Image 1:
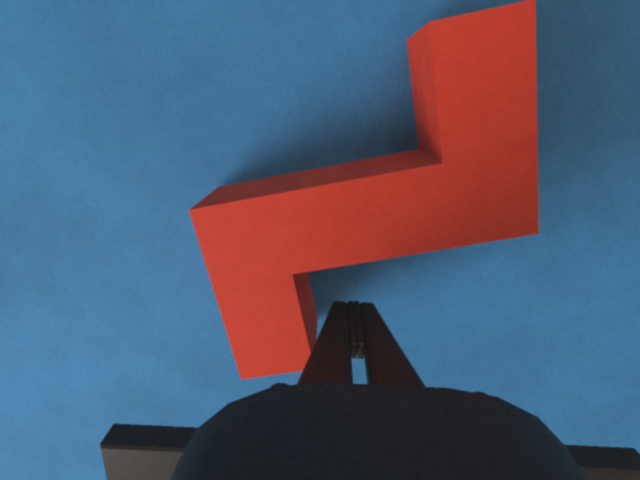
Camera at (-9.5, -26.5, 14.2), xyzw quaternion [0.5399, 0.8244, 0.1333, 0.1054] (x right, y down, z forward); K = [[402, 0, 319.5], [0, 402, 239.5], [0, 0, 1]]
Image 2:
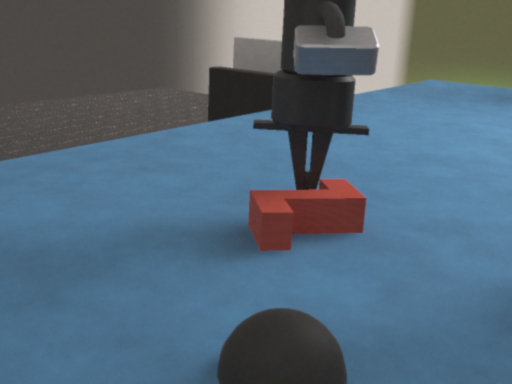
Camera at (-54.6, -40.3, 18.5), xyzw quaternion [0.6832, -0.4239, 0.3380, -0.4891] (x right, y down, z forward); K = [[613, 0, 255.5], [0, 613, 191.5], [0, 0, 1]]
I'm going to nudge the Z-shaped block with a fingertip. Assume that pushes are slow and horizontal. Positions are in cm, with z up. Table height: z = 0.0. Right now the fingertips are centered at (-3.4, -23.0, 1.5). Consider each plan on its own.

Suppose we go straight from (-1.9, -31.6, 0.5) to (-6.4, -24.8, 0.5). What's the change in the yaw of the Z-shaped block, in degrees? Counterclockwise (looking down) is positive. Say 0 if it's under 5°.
0

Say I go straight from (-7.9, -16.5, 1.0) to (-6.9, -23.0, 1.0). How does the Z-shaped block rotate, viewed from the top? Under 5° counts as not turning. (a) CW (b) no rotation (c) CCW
c

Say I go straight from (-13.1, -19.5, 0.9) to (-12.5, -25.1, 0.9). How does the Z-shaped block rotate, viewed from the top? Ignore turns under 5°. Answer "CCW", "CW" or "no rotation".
CCW

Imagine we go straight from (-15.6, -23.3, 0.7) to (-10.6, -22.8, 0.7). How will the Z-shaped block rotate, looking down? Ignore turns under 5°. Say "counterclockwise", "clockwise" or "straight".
clockwise

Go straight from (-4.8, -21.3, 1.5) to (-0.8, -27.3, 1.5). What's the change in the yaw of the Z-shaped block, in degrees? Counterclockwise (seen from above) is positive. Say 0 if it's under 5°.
-25

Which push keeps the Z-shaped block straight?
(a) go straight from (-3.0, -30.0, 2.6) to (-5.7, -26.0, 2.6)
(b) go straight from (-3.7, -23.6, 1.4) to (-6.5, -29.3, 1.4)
(a)

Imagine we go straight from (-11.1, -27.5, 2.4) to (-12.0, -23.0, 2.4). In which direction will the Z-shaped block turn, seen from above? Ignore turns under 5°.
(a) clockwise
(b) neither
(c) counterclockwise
a

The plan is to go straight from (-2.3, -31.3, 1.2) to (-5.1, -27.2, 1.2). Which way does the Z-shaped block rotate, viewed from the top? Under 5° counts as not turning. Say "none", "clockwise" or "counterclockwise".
none

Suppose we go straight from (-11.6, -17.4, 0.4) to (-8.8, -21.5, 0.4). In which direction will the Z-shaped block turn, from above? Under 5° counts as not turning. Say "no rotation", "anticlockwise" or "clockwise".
no rotation
